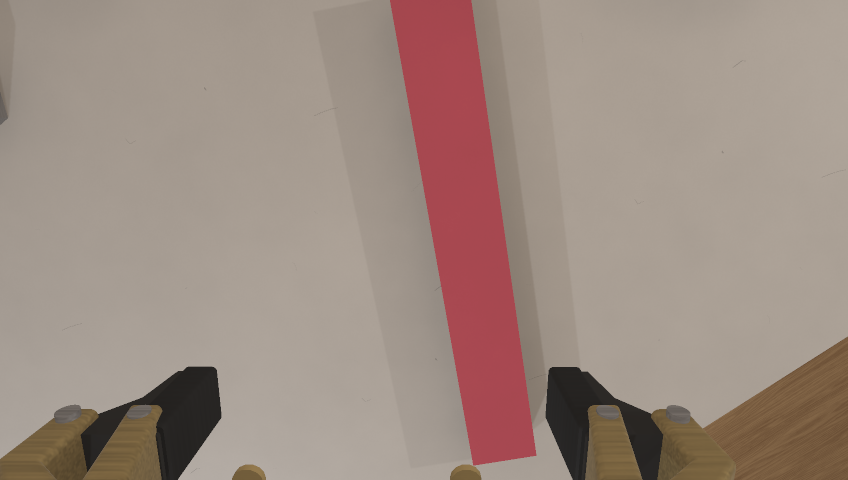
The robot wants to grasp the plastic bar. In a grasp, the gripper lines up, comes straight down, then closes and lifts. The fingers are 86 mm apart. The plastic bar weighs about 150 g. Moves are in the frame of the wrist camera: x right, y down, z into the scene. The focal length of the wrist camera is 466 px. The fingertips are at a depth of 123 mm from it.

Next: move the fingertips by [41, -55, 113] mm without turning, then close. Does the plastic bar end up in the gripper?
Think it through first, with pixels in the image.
Open fingertips: [398, 210] and [568, 210]
Their height above the table: 11 mm
Way in: clear.
The fingers overlap it by 9 mm from their tips.
Width at the pads: 36 mm
Once gripped, the pads press on it about 5° from head-on.
Weight: about 150 g
Center of mass: [469, 246], 20 mm horizontally from the middle of where it's gripped
The pads can hold that.
Answer: Yes
